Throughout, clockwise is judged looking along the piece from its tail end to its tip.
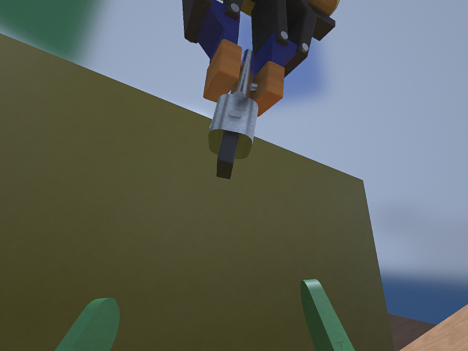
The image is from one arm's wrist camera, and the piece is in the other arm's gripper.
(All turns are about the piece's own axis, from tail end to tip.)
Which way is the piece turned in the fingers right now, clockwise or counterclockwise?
clockwise
